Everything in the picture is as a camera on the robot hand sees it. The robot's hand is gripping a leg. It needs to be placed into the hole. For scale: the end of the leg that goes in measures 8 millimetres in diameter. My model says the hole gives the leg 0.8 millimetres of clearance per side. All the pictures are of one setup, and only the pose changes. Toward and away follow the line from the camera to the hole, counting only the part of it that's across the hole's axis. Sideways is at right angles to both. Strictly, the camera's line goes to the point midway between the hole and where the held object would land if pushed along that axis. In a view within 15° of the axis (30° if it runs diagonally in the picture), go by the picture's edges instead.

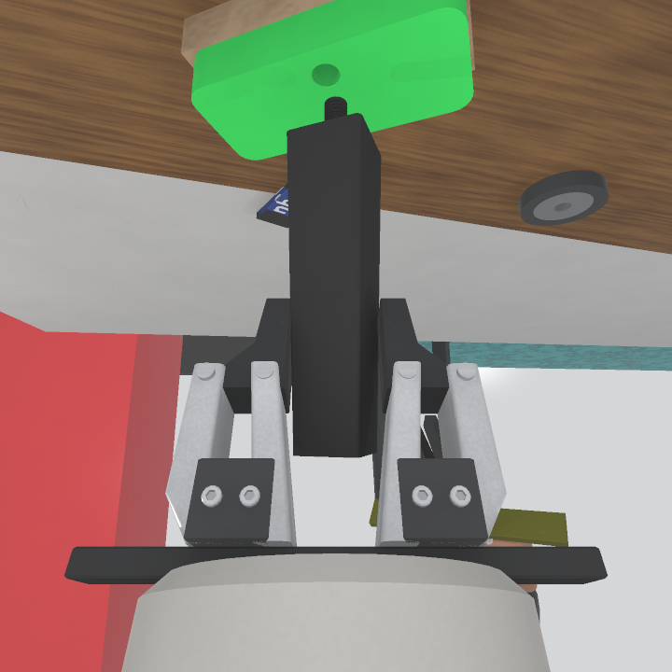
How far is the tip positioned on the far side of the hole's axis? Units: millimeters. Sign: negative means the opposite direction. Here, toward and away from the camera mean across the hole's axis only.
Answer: +2
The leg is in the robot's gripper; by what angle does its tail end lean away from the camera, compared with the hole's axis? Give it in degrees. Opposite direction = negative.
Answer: +3
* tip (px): (335, 104)
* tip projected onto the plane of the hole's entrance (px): (335, 80)

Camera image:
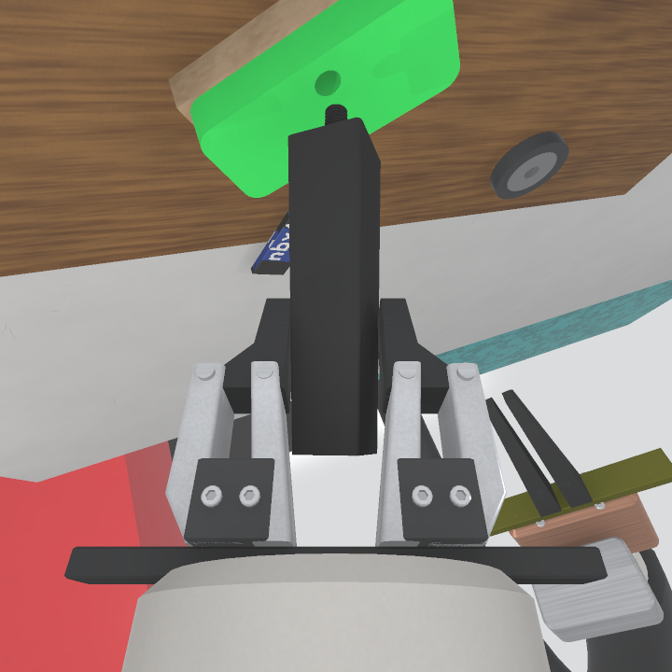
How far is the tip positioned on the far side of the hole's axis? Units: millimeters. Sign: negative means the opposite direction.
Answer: +2
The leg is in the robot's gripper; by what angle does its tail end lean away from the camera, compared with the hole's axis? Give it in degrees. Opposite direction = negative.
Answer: +1
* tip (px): (336, 111)
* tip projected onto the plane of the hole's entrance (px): (326, 91)
